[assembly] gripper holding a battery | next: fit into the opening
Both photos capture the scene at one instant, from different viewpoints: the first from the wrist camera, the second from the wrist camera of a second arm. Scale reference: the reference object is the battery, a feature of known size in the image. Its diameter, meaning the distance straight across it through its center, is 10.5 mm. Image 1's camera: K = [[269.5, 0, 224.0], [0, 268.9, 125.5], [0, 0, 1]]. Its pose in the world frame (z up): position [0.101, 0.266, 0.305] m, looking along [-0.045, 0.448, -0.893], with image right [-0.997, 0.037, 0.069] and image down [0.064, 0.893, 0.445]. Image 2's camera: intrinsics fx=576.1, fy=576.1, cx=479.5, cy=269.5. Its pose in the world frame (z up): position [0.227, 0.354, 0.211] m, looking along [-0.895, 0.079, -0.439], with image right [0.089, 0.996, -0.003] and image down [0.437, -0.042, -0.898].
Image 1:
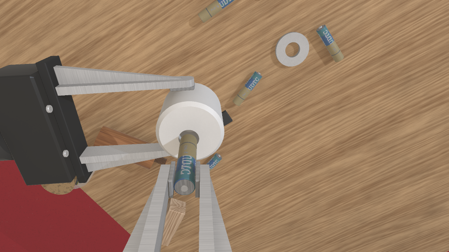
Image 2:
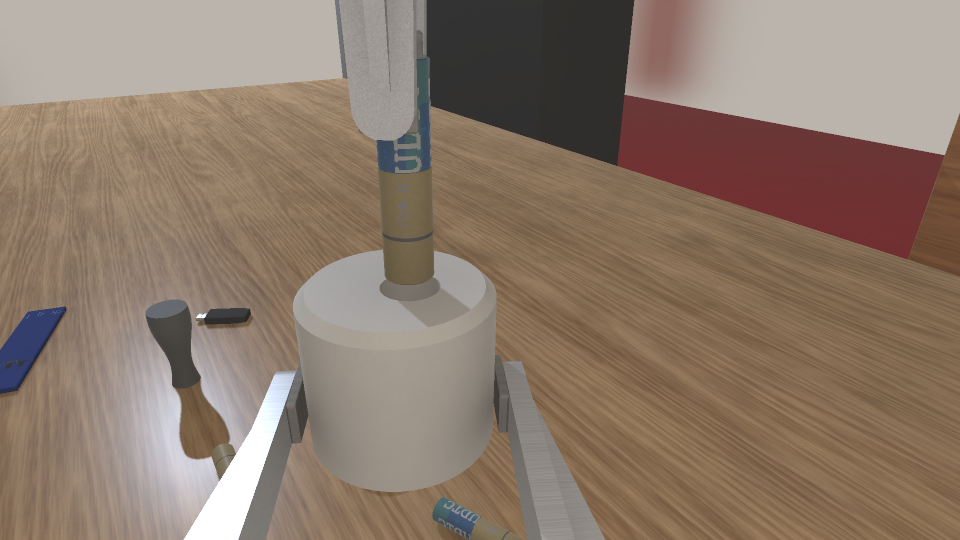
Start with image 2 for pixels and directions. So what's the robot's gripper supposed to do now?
It's lined up and straight, so slide it straight in.
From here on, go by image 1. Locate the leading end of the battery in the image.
[188, 141]
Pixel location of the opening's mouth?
[188, 138]
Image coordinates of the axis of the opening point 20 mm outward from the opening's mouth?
[187, 156]
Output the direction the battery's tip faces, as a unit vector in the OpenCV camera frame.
[-0.07, -0.46, 0.89]
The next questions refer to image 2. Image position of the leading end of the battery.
[409, 275]
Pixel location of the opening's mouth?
[410, 286]
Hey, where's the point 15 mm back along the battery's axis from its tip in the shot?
[406, 208]
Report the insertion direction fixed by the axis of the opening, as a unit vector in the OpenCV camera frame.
[-0.01, 0.90, 0.44]
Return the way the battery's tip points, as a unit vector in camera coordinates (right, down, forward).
[-0.01, 0.90, 0.44]
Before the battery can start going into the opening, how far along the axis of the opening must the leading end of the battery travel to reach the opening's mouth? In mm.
2.8 mm
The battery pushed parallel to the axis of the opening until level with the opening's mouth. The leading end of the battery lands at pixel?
[410, 286]
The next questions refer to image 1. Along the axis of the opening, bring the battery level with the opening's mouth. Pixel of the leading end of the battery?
[188, 138]
